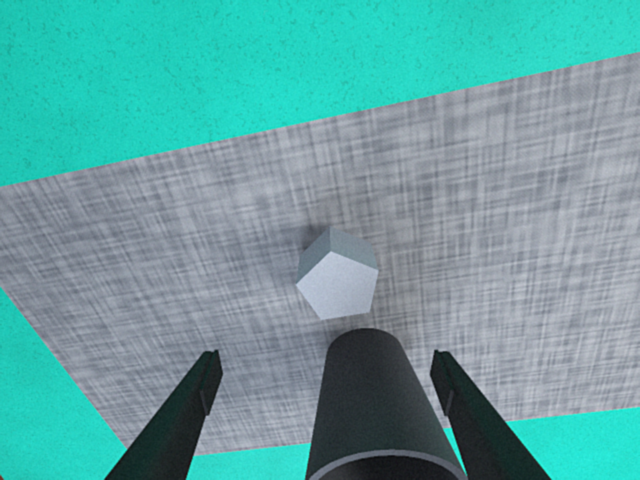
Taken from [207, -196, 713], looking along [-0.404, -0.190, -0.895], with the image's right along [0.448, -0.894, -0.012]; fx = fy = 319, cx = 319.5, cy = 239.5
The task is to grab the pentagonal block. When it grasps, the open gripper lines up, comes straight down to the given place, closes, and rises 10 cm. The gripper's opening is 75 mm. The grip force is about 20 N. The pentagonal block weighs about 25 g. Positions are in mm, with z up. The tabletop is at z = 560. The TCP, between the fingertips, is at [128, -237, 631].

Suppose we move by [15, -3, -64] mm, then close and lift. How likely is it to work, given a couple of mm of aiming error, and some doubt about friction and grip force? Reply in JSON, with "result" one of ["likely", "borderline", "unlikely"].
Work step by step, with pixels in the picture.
Open fingertips: [270, 247] and [416, 247]
Their height above the table: 7 mm
Way in: clear.
The fingers overlap it by 21 mm from their tips.
Width at the pads: 34 mm
Once gripped, the pads press on it about 20° from head-on.
Weight: about 25 g
Center of mass: [337, 272], 11 mm horizontally from the middle of where it's gripped
The pads can hold that.
Answer: {"result": "likely"}
